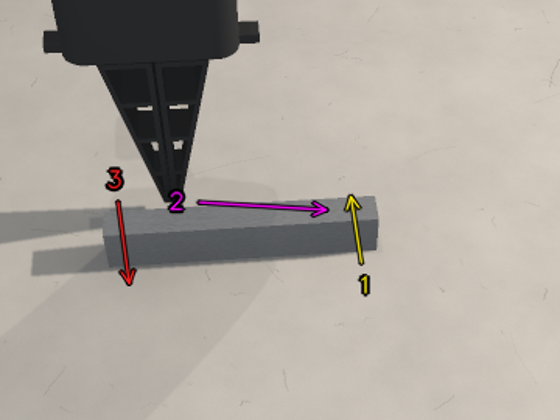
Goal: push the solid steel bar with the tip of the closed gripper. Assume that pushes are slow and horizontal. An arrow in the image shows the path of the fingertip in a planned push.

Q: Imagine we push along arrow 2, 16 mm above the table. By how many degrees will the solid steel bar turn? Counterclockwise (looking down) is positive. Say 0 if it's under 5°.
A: 0
